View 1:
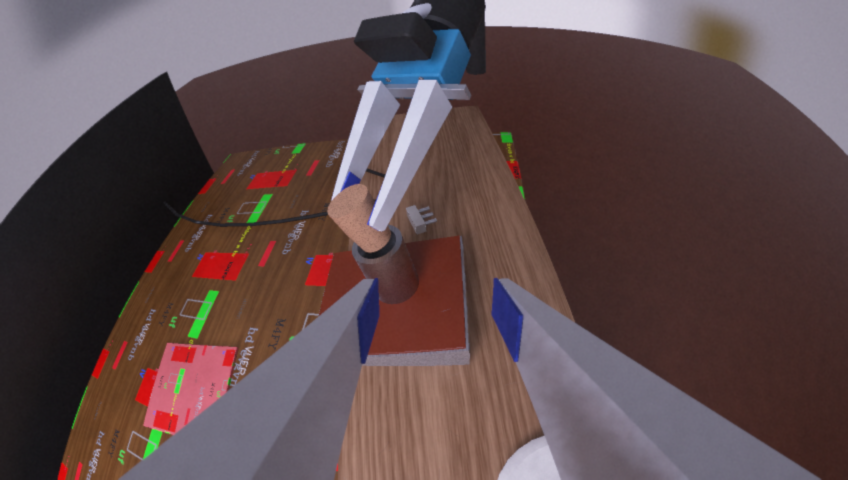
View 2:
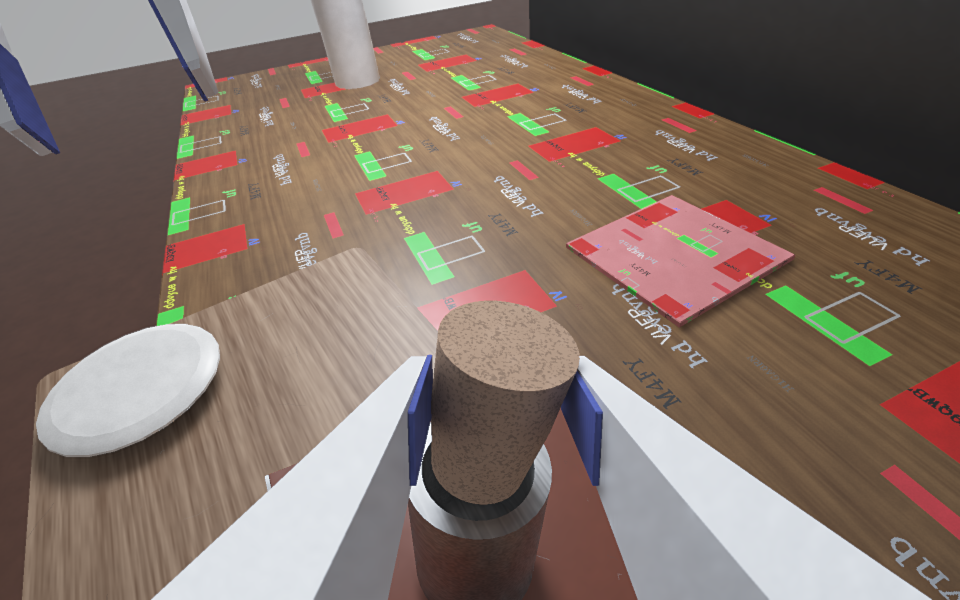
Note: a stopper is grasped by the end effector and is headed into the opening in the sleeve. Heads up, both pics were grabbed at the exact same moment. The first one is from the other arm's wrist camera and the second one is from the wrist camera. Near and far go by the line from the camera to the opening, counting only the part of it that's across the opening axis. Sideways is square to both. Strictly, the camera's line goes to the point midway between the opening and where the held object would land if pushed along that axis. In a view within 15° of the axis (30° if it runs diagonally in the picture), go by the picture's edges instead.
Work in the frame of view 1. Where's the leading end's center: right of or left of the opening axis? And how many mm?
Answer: Right, 1.1 mm
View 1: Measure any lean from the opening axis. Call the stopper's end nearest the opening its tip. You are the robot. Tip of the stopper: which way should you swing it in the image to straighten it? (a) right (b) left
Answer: b
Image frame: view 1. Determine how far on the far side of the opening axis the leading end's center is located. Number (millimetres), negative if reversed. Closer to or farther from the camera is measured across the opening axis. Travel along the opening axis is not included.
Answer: 0.7
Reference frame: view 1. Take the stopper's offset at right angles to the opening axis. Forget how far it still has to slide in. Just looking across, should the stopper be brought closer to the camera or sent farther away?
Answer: closer
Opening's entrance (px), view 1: (376, 243)
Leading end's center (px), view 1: (376, 239)
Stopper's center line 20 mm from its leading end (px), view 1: (364, 223)
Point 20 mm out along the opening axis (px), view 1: (368, 226)
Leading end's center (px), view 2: (478, 462)
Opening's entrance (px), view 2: (478, 465)
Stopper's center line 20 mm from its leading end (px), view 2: (490, 414)
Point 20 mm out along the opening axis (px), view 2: (479, 423)
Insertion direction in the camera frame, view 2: [-0.02, 0.79, 0.61]
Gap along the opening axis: 3.7 mm
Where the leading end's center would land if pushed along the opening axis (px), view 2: (477, 469)
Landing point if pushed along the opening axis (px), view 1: (377, 242)
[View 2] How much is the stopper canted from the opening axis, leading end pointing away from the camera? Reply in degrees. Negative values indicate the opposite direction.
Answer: -6
